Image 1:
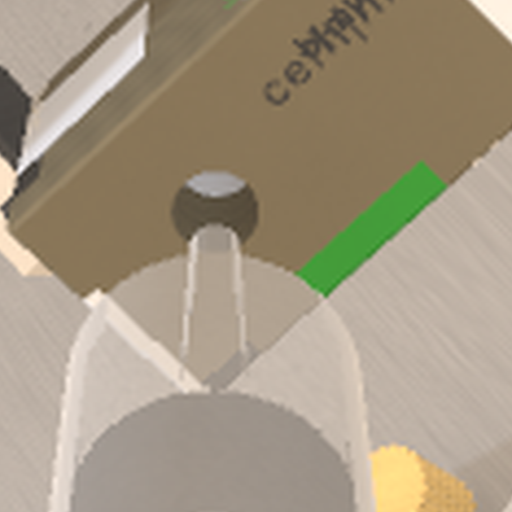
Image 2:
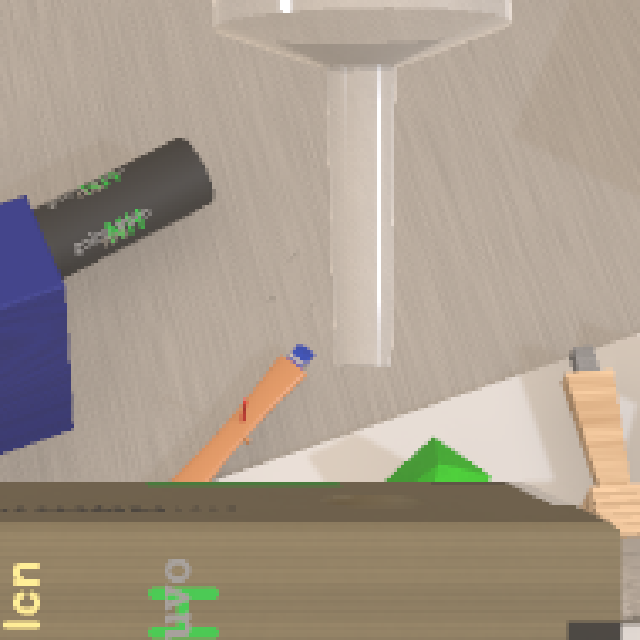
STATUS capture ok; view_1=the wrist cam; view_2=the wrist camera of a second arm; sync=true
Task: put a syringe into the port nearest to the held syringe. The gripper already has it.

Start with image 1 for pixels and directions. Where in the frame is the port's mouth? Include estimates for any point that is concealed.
[215, 212]
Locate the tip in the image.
[214, 246]
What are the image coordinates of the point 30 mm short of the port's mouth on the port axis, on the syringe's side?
[213, 376]
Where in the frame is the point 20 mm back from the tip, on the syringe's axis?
[214, 359]
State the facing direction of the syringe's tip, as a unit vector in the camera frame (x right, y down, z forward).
[0.01, -0.28, 0.96]
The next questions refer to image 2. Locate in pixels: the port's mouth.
[374, 500]
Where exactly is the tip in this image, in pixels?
[363, 365]
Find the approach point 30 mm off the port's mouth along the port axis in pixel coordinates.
[370, 84]
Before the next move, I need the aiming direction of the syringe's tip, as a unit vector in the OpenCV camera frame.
[0.00, 1.00, -0.05]
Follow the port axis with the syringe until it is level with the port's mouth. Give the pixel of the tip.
[364, 502]
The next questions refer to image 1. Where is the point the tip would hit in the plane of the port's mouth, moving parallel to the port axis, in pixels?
[215, 199]
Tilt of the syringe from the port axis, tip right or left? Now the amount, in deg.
0 degrees
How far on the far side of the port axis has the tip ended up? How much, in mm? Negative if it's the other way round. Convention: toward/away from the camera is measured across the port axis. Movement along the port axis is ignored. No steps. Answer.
-1.2
